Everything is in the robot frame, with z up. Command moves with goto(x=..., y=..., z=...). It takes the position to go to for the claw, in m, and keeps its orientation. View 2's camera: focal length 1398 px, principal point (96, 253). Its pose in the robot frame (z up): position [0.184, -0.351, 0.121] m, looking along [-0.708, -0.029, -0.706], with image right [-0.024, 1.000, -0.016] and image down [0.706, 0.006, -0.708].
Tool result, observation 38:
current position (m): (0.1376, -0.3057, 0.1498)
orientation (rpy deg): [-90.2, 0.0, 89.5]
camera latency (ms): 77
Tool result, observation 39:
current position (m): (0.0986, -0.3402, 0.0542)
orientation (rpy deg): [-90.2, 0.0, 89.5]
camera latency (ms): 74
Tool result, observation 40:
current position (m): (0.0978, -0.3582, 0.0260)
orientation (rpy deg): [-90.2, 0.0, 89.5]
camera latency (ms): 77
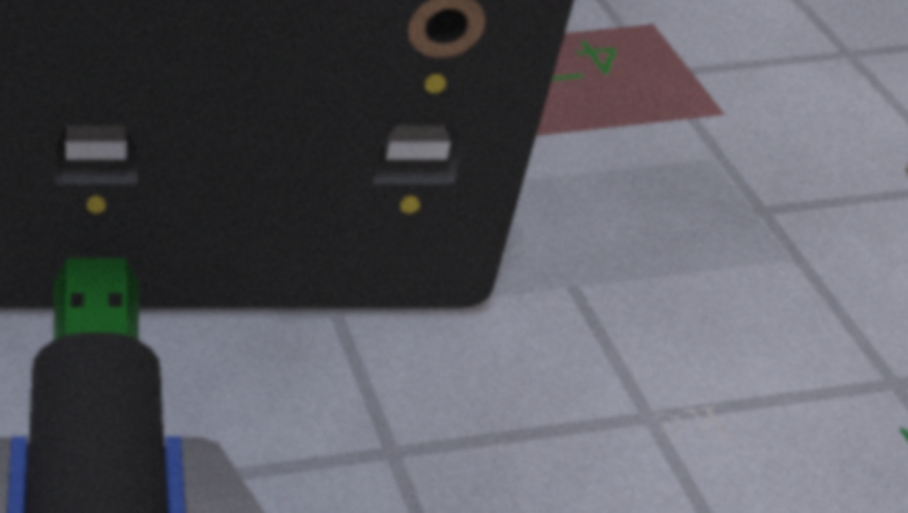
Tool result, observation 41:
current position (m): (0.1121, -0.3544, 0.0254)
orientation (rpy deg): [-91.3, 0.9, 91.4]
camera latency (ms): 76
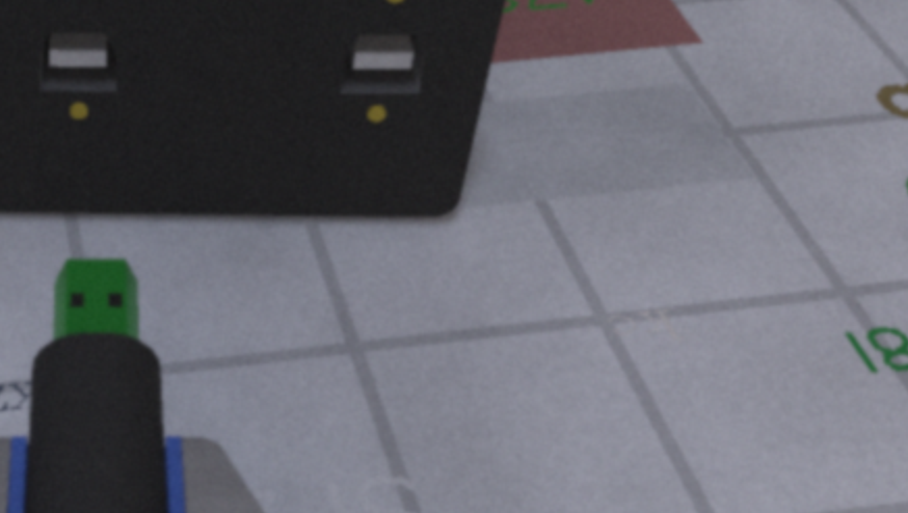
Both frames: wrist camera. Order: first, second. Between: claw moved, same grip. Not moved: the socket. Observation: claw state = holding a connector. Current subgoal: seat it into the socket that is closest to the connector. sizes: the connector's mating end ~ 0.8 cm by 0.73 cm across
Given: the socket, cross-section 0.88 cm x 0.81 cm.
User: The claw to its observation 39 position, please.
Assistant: goto(x=0.0986, y=-0.3402, z=0.0542)
